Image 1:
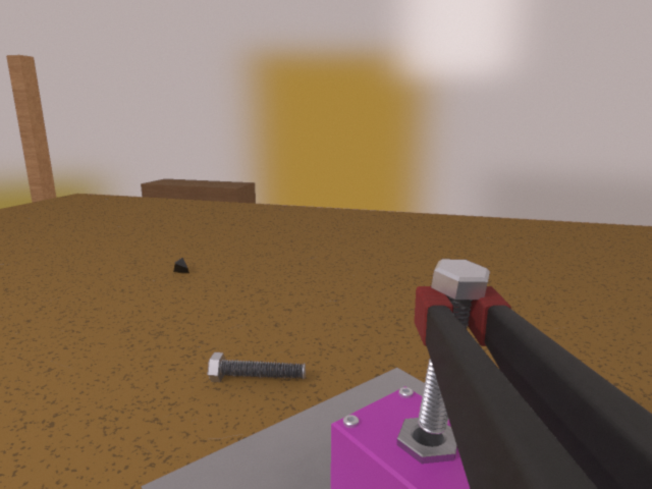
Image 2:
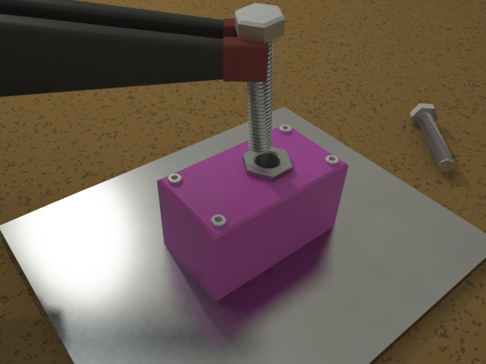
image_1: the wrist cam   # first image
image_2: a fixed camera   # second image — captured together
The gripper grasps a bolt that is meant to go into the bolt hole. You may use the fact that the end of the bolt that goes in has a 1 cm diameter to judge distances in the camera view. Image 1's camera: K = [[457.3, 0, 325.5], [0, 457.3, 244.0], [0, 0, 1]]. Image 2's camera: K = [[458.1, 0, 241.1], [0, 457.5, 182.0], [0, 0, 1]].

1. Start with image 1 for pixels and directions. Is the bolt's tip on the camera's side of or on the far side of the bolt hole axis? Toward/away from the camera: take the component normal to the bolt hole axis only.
camera's side

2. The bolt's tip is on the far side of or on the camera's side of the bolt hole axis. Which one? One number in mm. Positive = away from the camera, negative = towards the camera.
-4

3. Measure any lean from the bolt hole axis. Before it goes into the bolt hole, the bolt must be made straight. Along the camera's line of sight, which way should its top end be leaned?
Away from the camera

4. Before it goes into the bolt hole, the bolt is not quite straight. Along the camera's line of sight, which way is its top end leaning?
Toward the camera

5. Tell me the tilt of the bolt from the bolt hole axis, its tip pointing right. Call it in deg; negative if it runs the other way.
-5.5
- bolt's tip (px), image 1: (432, 424)
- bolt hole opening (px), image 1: (428, 434)
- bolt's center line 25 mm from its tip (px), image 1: (443, 363)
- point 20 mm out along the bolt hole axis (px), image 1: (432, 385)
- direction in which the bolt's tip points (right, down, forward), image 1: [-0.08, 0.94, 0.34]
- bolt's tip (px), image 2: (260, 146)
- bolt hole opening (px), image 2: (267, 159)
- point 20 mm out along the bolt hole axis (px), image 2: (271, 120)
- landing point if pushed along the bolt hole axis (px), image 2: (259, 159)
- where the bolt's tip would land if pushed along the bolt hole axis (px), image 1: (430, 441)
